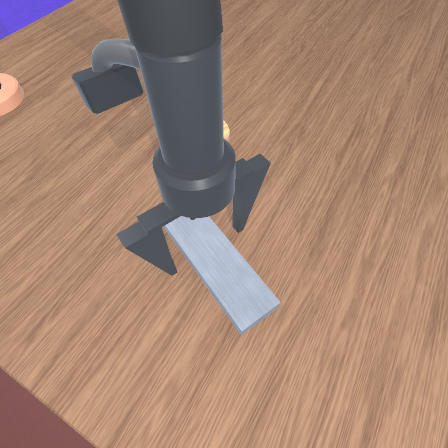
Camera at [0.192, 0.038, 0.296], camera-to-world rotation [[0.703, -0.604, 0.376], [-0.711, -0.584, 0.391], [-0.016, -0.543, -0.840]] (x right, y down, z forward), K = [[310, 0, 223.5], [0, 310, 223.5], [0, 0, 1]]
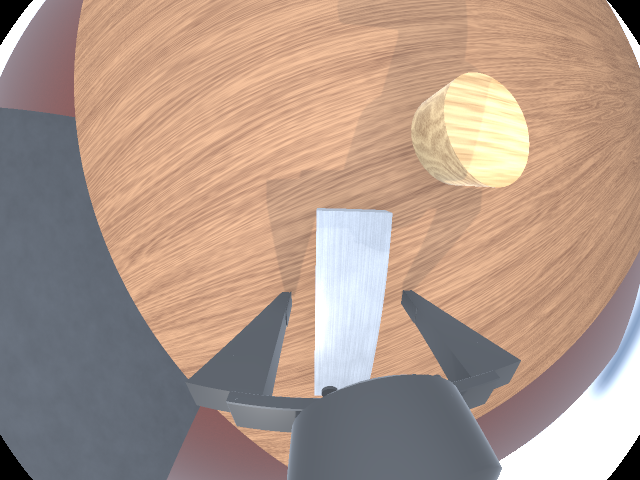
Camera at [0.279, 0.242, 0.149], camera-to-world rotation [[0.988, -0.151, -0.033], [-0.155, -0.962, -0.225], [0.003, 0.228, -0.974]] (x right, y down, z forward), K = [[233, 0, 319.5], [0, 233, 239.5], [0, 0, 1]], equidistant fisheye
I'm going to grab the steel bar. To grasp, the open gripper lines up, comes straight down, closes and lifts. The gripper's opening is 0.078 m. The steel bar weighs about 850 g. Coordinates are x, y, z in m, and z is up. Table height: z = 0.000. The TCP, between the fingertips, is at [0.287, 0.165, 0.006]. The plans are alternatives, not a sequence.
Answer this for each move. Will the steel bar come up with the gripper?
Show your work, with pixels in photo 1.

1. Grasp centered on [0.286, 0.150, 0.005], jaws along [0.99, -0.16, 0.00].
Open fingertips: [183, 278] and [245, 238]
Their height above the table: 0.005 m
Way in: clear.
The fingers overlap it by 0.010 m from their tips.
Width at the pads: 0.044 m
Once gripped, the pads press on it head-on.
Weight: about 850 g
Center of mass: [214, 258], 0.001 m horizontally from the middle of where it's gripped
The pads can hold that.
Answer: Yes

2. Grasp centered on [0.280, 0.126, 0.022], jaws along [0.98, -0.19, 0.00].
Open fingertips: [192, 292] and [259, 249]
Their height above the table: 0.022 m
Way in: clear.
Between the pads: nothing. They close 0.006 m short of it.
Answer: No

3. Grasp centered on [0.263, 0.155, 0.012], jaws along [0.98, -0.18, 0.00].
Open fingertips: [161, 288] and [227, 246]
Their height above the table: 0.012 m
Way in: a finger hits the steel bar at [231, 248].
Answer: No

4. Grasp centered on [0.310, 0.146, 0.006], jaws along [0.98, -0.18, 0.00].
Open fingertips: [203, 265] and [262, 227]
Their height above the table: 0.006 m
Way in: a finger hits the steel bar at [199, 257].
Answer: No

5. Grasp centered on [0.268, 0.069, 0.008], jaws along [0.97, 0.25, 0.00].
Open fingertips: [243, 366] and [281, 290]
Their height above the table: 0.008 m
Way in: clear.
The fingers overlap it by 0.008 m from their tips.
They meet a corner or a slope.
That's too steep for friction to hold.
Answer: No

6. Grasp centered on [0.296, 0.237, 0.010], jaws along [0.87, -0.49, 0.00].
Open fingertips: [135, 211] and [201, 195]
Their height above the table: 0.010 m
Way in: clear.
The fingers overlap it by 0.006 m from their tips.
They only catch its edge, so the first finger pushes it aside.
Answer: No
